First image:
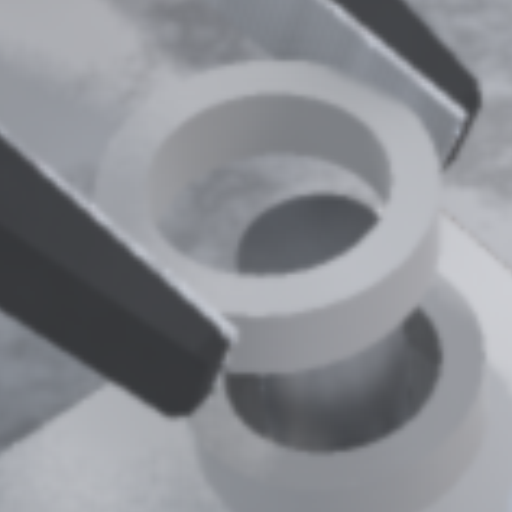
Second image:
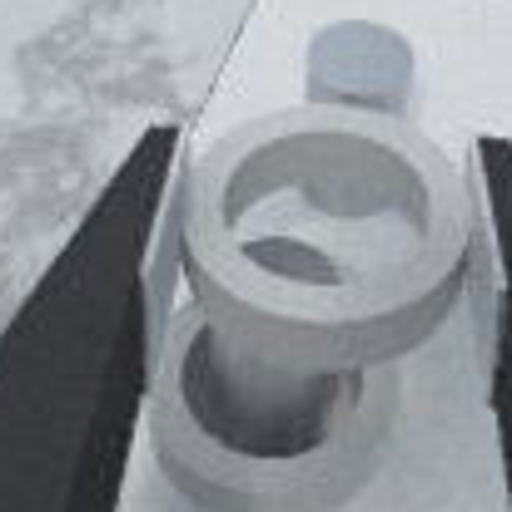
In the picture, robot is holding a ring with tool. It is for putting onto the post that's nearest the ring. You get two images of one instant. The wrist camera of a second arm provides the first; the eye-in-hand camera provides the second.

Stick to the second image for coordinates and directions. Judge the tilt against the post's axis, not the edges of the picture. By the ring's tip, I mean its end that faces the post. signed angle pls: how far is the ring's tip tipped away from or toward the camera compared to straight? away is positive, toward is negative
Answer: -3°
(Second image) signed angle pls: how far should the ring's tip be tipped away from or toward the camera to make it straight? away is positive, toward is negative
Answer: +3°
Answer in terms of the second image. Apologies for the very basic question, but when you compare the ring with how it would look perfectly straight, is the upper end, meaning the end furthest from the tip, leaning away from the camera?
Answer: Yes
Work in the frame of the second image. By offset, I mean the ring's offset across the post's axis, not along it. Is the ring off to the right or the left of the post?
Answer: It's off to the right.
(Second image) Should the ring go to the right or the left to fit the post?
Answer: It should go to the left.
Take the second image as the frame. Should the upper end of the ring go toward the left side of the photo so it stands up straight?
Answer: No
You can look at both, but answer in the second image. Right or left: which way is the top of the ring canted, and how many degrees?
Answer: Left, 2 degrees
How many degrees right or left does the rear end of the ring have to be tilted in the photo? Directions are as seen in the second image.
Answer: 2° right.
